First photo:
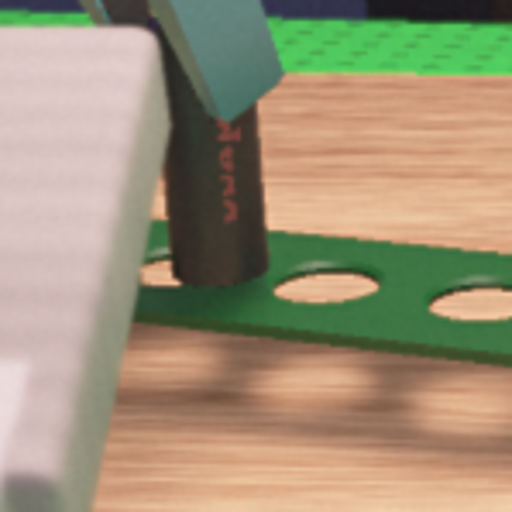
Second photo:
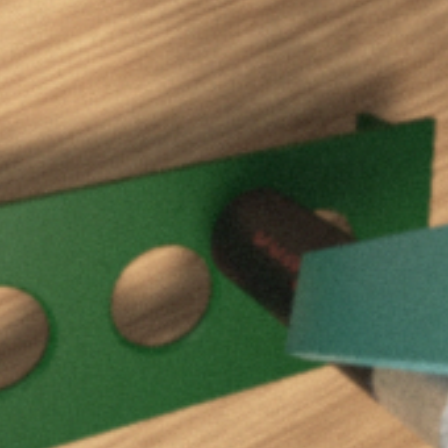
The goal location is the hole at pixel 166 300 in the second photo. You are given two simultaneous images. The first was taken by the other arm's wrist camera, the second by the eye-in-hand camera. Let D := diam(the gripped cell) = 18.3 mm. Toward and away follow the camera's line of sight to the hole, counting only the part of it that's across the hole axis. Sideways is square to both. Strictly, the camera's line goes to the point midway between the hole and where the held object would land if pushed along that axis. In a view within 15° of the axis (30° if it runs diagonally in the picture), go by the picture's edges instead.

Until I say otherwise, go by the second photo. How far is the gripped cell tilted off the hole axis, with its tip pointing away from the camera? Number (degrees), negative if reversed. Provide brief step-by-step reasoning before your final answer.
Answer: Tip at [254, 235]
10 mm back along its center line: [282, 255]
If it were straight, that would be at [281, 255]
The difference has a component of 1.1 px away from the camera
At about 4.62 px/mm, that's 1.1 / 4.62 = 0.2 mm
Its rear end leans asin(0.2 / 10) = 1° that way, so its tip points toward the camera
Final answer: -1
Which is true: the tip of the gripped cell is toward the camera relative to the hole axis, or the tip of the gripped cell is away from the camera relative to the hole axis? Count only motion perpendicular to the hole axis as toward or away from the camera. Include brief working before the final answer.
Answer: The second photo: tip at [254, 235], hole at [166, 300]
The first photo: tip at [221, 271], hole at [326, 280]
Let g be the gap along the axis, d the offset away from the second photo's camera, and s the offset downward in the second photo
s ≈ -19.4 mm
In the second photo it looks 2.9 mm out along the axis: 0.56 g + 0.82 d + 0.08 s = 2.9
In the first photo it looks 2.8 mm out along the axis: 0.94 g + 0.33 d + 0.09 s = 2.8
Solving: g = 3.9 mm, d = 2.8 mm
Final answer: away
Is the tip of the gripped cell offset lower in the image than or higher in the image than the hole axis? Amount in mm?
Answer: higher, 19.4 mm
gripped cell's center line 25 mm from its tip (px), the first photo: [210, 142]
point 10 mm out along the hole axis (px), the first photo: [323, 230]
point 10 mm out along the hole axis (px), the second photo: [188, 323]
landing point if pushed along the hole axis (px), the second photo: [244, 227]
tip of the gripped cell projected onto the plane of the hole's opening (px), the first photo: [222, 291]
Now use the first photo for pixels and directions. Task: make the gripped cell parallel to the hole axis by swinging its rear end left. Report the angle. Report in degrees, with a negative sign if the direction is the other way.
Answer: -1
